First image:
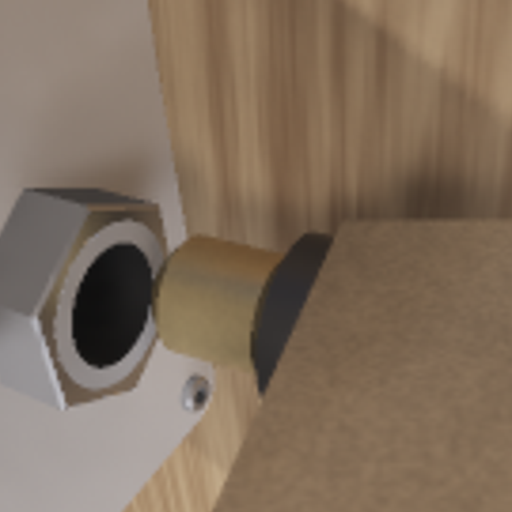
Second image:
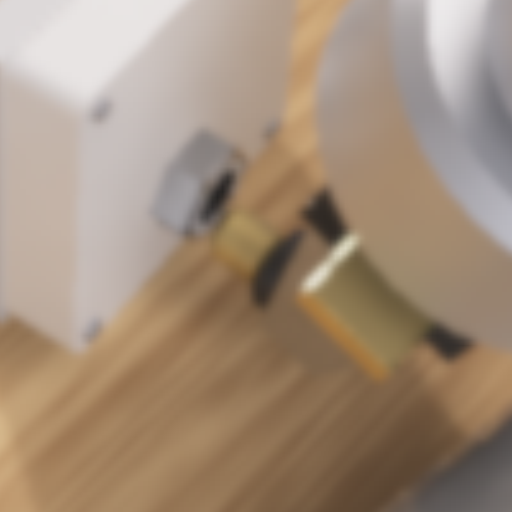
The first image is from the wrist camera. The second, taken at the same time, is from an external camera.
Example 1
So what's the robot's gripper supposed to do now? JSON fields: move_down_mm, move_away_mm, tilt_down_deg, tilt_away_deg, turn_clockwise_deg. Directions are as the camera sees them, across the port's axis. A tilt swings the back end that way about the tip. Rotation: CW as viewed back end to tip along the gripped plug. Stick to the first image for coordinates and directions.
{"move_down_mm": 3.4, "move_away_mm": -5.5, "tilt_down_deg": 1, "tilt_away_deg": -5, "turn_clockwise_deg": 0}
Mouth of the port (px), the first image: [113, 305]
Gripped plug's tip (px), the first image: [173, 289]
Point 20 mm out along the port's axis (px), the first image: [288, 360]
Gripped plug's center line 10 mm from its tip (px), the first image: [259, 312]
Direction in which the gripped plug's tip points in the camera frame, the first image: [-0.94, -0.15, 0.29]
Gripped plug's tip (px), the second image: [222, 226]
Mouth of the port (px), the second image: [217, 196]
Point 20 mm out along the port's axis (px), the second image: [299, 244]
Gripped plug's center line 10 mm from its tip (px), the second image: [261, 254]
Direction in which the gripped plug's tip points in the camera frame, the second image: [-0.79, -0.52, 0.32]
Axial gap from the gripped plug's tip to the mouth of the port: 2.7 mm
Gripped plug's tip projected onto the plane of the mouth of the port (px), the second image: [211, 220]
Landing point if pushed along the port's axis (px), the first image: [152, 283]

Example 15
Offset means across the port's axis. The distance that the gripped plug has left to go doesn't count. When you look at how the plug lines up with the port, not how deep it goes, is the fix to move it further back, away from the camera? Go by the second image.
No

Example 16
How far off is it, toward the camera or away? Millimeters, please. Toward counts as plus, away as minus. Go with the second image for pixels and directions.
-4.4 mm

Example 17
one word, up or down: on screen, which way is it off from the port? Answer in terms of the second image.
down
